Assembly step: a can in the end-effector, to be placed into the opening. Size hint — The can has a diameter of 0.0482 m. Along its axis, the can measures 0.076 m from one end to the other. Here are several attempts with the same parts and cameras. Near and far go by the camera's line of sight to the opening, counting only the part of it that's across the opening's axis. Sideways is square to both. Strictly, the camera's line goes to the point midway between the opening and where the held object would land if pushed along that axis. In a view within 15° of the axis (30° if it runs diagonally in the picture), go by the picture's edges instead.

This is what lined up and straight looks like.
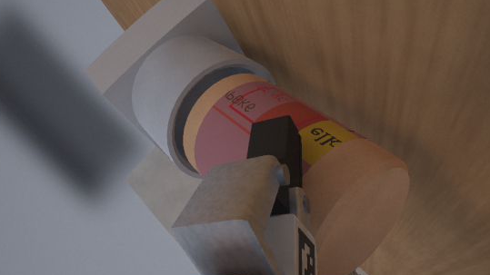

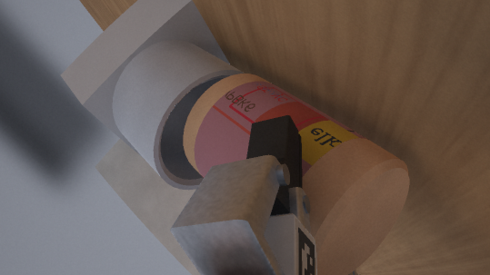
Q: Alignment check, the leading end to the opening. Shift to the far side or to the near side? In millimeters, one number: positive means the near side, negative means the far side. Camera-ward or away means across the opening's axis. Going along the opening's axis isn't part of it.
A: 3
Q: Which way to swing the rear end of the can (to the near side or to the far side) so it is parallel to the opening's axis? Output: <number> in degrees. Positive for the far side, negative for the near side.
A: 6
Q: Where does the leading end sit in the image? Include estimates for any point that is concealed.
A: (230,125)
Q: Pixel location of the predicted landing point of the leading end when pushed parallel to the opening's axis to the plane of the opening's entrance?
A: (227,122)

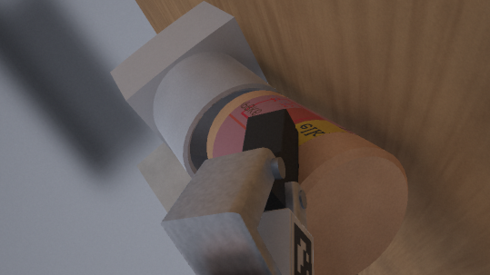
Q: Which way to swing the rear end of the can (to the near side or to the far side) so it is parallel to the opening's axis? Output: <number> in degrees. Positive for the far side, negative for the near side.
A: 17
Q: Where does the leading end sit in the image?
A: (256,140)
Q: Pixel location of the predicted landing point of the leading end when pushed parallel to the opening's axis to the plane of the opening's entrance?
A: (248,133)

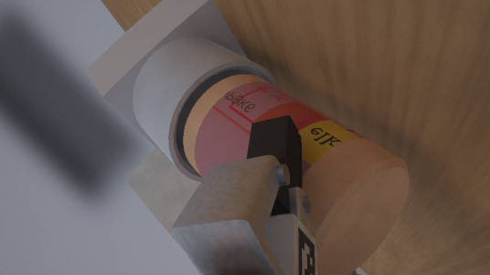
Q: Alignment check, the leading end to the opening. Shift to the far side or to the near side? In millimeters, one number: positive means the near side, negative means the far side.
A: 0
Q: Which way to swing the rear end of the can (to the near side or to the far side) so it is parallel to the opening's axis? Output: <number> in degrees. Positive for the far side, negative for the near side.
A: 0
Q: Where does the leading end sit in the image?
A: (230,125)
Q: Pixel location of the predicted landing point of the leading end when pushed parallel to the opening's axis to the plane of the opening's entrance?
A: (230,125)
